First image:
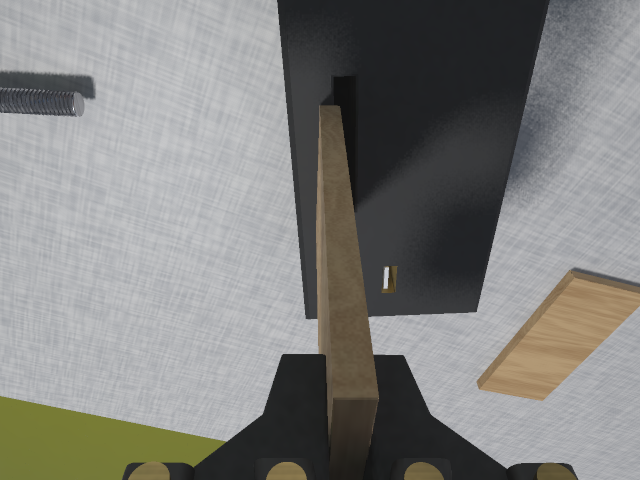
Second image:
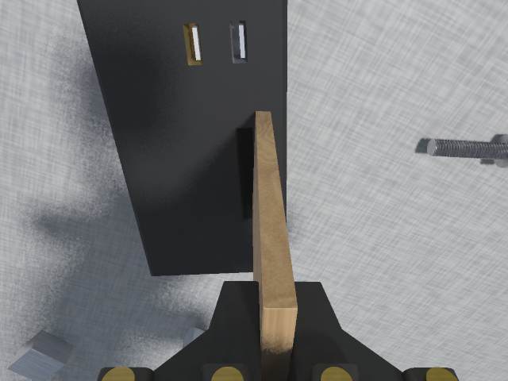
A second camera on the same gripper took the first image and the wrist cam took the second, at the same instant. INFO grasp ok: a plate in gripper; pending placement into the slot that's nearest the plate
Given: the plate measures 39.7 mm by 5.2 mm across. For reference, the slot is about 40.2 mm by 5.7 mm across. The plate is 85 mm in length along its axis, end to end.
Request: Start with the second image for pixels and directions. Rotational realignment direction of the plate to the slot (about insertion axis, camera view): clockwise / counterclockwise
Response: counterclockwise
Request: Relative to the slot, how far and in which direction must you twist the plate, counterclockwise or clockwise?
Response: Twist it 4° counterclockwise.
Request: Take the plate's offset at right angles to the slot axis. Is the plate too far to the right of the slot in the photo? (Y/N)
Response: Y
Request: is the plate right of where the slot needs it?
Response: yes
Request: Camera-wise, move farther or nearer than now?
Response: Farther
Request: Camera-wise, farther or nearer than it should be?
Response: Nearer
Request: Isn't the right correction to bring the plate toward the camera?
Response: No
